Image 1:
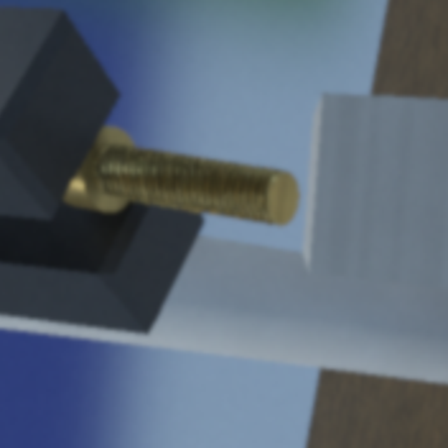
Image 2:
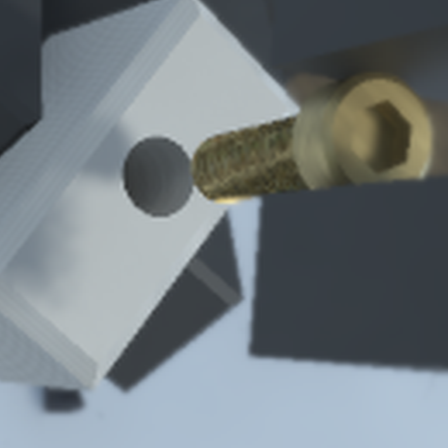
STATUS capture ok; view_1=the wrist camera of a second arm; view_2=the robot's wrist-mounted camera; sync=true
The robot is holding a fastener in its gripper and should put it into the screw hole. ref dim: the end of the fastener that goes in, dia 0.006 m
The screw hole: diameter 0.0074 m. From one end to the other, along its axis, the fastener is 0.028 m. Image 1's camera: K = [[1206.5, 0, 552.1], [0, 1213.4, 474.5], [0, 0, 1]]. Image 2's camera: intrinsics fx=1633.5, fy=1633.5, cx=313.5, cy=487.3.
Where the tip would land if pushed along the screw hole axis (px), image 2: (165, 177)
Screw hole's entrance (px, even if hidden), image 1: (377, 202)
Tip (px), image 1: (285, 198)
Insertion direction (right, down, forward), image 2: [-0.53, -0.09, 0.84]
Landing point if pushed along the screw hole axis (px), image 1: (375, 206)

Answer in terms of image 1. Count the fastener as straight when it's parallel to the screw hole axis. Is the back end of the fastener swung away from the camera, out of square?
Yes

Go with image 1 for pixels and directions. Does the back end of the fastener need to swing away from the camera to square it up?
No

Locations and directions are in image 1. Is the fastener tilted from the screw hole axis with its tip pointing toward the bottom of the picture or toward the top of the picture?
Down

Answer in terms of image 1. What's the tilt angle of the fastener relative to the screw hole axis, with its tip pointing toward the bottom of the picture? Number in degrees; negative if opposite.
4
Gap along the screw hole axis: 11 mm
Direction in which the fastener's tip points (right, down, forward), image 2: [-0.46, -0.09, 0.88]
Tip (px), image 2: (220, 169)

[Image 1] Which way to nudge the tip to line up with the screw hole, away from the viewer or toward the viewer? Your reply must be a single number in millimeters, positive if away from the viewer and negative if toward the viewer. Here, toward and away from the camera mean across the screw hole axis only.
0
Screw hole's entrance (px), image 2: (158, 176)
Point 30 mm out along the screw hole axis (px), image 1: (134, 181)
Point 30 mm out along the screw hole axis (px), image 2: (336, 151)
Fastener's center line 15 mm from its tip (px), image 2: (299, 153)
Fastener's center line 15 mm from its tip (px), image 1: (169, 179)
